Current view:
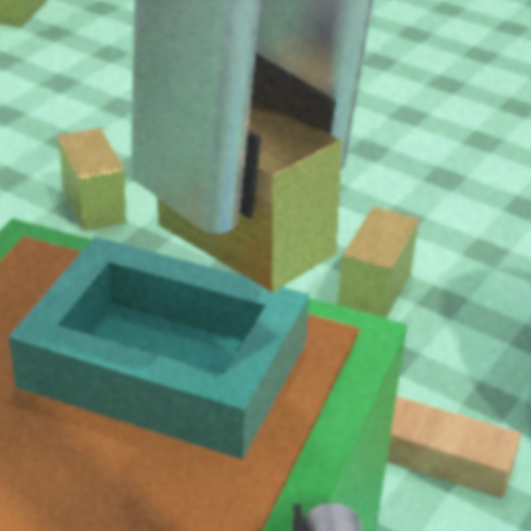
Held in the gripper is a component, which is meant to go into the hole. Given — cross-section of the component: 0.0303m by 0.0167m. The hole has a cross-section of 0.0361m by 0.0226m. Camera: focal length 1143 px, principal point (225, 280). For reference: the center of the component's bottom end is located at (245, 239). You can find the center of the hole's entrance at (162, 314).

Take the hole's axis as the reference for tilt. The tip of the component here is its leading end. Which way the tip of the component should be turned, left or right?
It should be turned to the left.

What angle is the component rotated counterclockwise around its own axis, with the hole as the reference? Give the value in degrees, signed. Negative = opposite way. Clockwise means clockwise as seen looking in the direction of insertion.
-24

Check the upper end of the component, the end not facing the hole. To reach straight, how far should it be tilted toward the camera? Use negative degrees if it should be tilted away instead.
3°

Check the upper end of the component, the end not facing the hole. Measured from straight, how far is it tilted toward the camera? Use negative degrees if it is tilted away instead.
-3°

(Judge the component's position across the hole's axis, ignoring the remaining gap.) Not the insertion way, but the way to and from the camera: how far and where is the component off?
6.7 mm too close to the camera

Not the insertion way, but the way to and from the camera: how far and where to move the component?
6.7 mm farther from the camera
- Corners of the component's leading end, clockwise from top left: (158, 226), (222, 192), (337, 254), (272, 293)
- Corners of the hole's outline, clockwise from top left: (108, 261), (266, 304), (223, 374), (56, 325)
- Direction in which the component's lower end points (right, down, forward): [0.02, 0.81, 0.59]
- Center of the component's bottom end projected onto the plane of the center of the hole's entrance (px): (242, 337)
